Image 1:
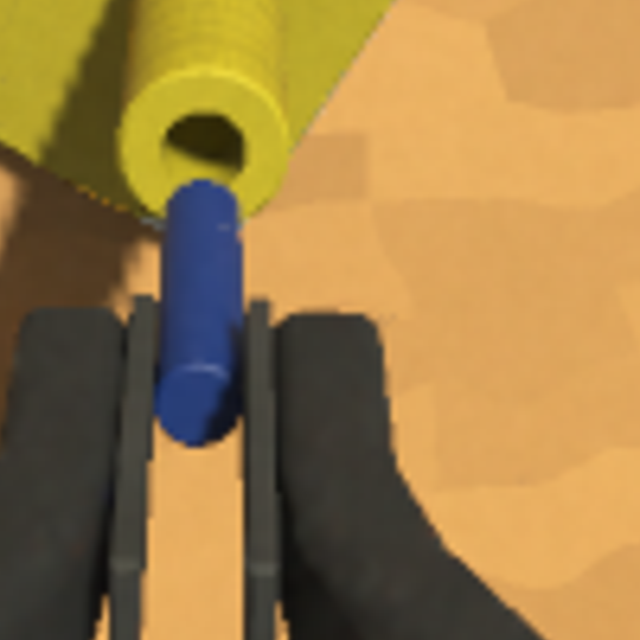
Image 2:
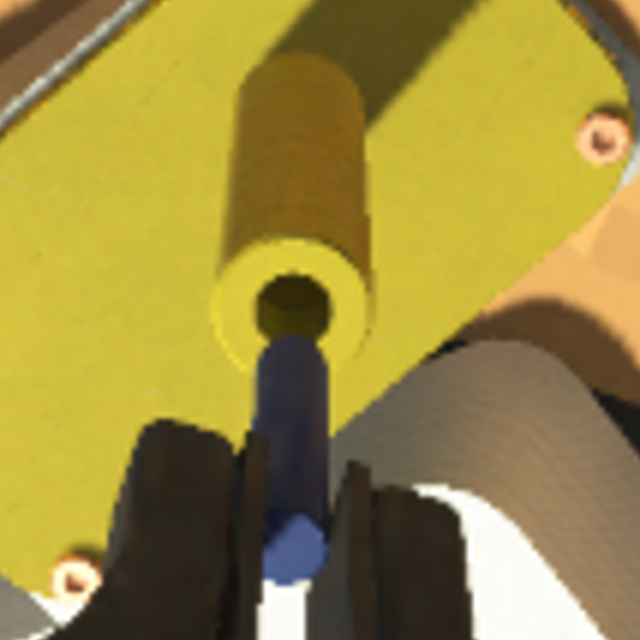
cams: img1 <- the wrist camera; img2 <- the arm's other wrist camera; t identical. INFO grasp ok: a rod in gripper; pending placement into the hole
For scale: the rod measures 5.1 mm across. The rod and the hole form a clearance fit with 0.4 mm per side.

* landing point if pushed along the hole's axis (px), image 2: (293, 310)
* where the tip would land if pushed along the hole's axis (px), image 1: (203, 152)
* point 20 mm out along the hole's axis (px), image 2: (290, 423)
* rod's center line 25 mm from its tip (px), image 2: (287, 529)
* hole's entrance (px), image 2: (293, 311)
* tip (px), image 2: (292, 368)
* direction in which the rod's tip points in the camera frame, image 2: [-0.01, -0.19, 0.98]
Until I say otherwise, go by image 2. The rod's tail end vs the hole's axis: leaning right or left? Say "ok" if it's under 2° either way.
ok
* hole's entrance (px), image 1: (203, 151)
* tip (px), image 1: (202, 214)
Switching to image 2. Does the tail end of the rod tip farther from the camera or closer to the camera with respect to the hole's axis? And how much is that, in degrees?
0°
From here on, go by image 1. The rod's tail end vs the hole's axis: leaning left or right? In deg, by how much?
0°
